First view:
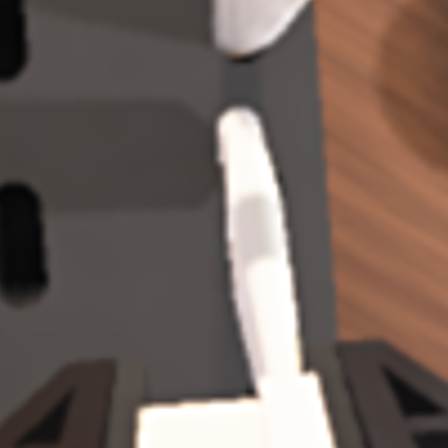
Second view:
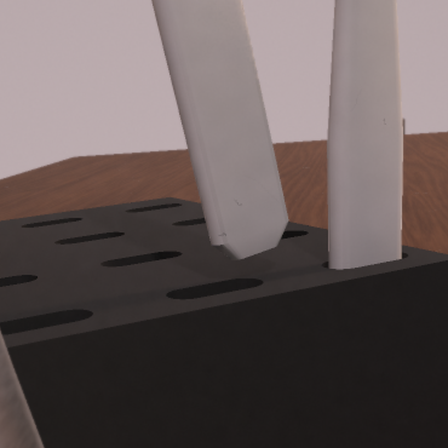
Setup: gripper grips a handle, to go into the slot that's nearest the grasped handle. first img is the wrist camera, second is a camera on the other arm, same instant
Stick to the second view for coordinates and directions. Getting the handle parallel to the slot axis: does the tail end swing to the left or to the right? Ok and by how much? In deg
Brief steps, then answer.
Leading end at [254, 252]
30 mm back along its center line: [218, 94]
If it were straight, that would be at [247, 89]
The difference has a component of 29.0 px to the left
At about 5.51 px/mm, that's 29.0 / 5.51 = 5.3 mm
Its tail end leans asin(5.3 / 30) = 10° that way, so its leading end points to the right
=> right, 10°
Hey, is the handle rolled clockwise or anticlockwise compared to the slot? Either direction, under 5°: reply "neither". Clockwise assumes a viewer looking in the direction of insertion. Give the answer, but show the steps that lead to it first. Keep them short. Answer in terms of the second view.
Across its leading end, its midline runs from [232, 260] to [276, 244]
Matched to the slot, that would run from [232, 260] to [276, 244]
So it's rolled about 0°
=> neither
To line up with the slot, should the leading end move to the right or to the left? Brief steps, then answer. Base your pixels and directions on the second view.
Leading end at [254, 252], slot at [215, 288]
Gap along the axis ≈ 5.1 mm
Pushed straight in, it lands at [256, 277]
Its miss has a component of 41.2 px to the right
Scale that way ≈ 5.19 px/mm
Offset = 41.2 / 5.19 = 7.9 mm
=> left
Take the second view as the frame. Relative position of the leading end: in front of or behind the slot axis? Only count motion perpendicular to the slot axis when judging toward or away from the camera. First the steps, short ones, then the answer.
Leading end at [254, 252], slot at [215, 288]
Gap along the axis ≈ 5.1 mm
Pushed straight in, it lands at [256, 277]
Its miss has a component of 8.0 px away from the viewer
Scale that way ≈ 1.22 px/mm
Offset = 8.0 / 1.22 = 6.6 mm
=> behind
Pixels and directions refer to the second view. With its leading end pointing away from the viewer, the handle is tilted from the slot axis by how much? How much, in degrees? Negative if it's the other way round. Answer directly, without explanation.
0
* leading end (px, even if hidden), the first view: [241, 159]
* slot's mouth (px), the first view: [256, 222]
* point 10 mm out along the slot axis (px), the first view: [264, 227]
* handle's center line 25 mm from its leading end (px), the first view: [247, 193]
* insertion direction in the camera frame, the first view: [-0.12, -0.18, 0.98]
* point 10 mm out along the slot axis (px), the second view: [212, 236]
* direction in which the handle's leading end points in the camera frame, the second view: [0.25, 0.92, 0.31]
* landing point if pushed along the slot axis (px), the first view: [237, 159]
